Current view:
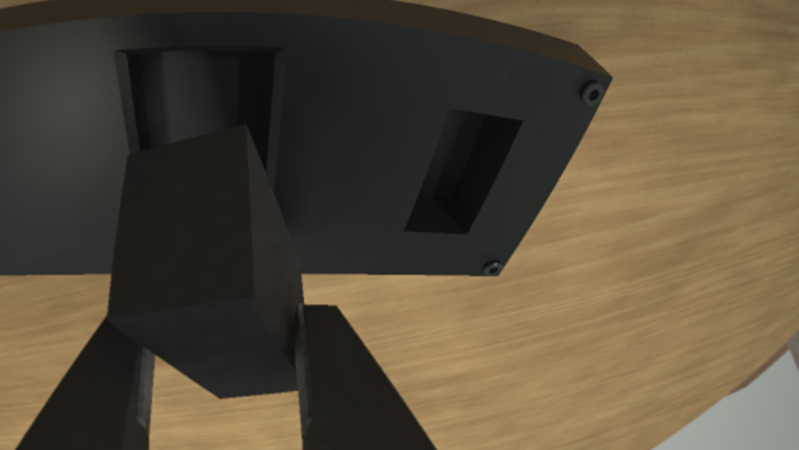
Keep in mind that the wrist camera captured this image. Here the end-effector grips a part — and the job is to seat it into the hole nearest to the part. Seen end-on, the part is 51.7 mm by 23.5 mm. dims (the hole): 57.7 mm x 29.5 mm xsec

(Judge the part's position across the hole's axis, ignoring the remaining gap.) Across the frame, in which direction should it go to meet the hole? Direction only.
left
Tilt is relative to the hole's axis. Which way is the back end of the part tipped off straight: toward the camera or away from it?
The back end is tipped away from the camera.
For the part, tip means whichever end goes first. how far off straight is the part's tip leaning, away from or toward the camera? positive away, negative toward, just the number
-9.2°
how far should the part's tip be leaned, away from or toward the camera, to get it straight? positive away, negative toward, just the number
+9.2°
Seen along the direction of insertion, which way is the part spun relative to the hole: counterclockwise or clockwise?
It's spun counterclockwise.
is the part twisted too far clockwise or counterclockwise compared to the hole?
counterclockwise
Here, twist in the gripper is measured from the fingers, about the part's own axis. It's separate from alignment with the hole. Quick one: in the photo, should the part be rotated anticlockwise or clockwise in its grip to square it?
It should be rotated clockwise in its grip.
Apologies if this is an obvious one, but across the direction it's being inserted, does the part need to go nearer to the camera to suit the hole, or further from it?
nearer
